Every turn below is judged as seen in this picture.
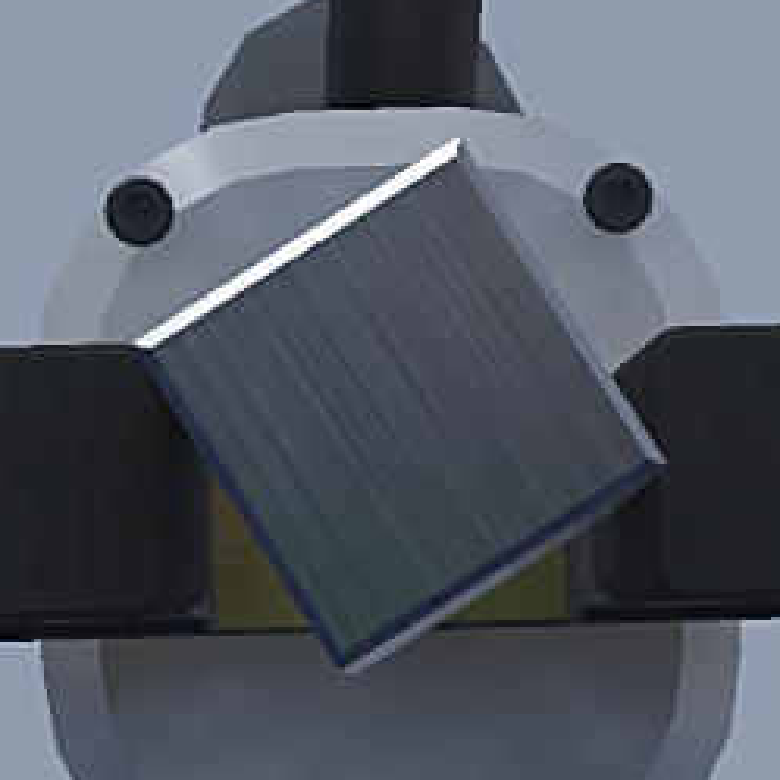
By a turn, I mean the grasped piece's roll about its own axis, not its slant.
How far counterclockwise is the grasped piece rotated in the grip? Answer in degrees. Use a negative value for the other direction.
+31

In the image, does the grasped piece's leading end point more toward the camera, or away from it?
Toward
